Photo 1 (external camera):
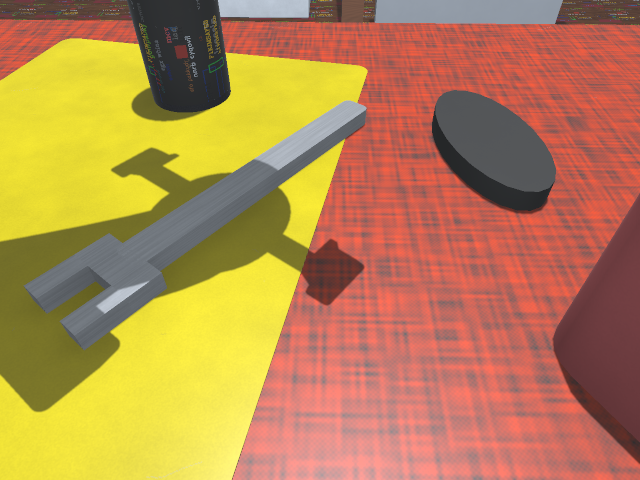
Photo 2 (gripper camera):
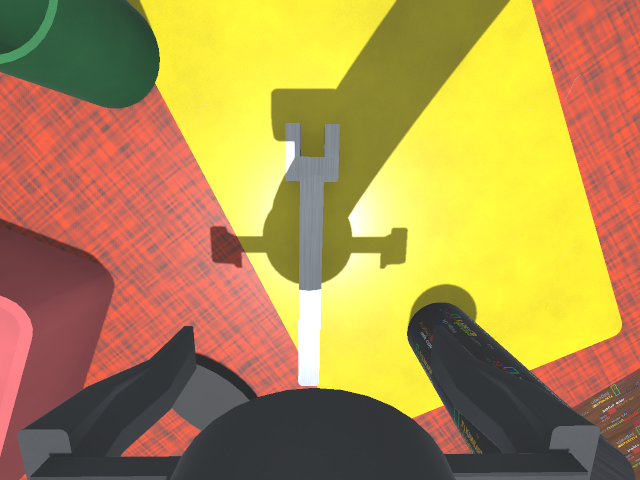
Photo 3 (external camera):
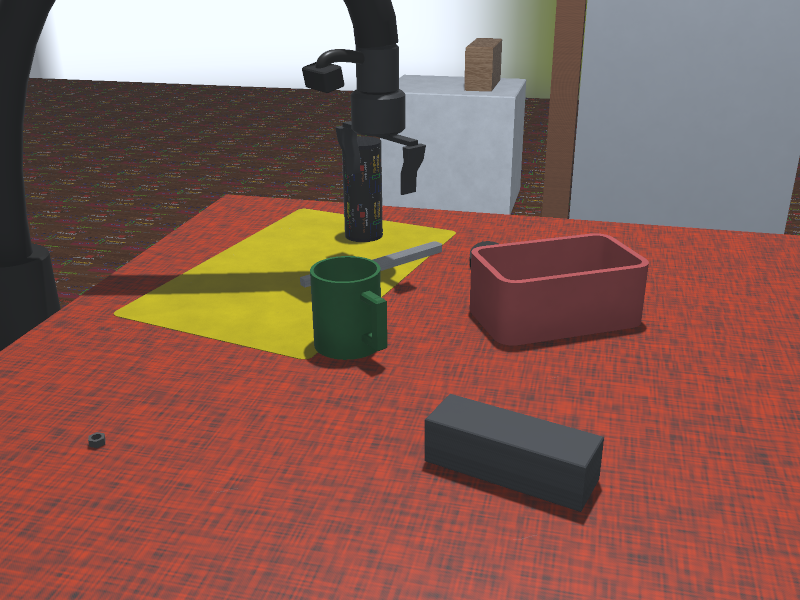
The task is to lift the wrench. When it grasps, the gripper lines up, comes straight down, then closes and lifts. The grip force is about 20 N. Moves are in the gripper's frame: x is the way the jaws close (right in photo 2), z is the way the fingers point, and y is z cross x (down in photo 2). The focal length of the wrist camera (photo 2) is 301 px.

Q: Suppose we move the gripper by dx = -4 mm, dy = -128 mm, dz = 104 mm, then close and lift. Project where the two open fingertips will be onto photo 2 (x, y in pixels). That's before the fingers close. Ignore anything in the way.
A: (234, 98) and (384, 100)

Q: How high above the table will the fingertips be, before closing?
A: 6 mm

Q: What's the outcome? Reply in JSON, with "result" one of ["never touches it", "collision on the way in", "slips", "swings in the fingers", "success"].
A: {"result": "never touches it"}

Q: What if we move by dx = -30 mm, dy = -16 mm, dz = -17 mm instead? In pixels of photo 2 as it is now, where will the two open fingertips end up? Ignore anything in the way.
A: (92, 335) and (373, 334)

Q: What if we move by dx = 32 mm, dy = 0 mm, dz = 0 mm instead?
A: (268, 348) and (502, 347)

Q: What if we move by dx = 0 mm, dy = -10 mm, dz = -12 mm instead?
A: (181, 341) and (445, 340)

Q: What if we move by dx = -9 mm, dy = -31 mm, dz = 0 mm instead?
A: (168, 279) and (417, 280)

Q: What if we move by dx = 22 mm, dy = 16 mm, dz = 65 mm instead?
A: (267, 315) and (424, 315)

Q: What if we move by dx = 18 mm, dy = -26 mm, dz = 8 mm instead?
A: (237, 284) and (467, 285)

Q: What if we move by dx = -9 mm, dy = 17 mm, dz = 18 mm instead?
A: (193, 358) and (398, 357)

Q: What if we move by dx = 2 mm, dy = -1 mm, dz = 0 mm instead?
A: (199, 346) and (436, 345)
